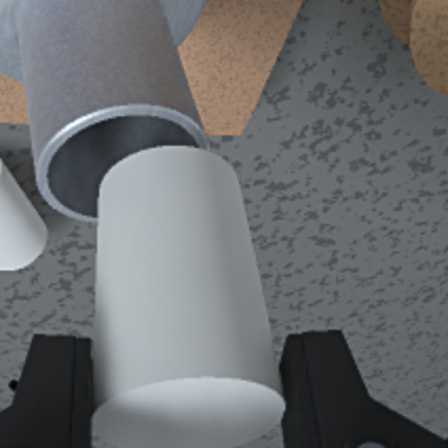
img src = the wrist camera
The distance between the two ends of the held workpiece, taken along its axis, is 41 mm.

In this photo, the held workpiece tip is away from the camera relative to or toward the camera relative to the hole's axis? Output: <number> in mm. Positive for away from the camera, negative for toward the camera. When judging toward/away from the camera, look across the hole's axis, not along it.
3.3

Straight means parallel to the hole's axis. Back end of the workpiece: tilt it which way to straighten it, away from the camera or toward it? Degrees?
Away from the camera, 2°

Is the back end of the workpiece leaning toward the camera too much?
Yes

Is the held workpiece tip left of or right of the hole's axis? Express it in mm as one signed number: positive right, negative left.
6.3

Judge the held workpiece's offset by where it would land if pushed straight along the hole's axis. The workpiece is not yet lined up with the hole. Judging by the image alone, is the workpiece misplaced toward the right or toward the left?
Toward the right

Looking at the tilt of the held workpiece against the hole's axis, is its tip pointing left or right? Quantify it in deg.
Right, 8°

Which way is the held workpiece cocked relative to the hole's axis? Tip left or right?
Right

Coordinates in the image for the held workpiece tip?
(169, 193)

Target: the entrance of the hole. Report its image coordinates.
(124, 170)

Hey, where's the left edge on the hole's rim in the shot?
(49, 188)

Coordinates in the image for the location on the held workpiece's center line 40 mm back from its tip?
(188, 412)

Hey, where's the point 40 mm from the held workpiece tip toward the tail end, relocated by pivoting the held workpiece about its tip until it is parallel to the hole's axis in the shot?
(228, 408)

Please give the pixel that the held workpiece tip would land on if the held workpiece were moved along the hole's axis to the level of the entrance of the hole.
(163, 172)
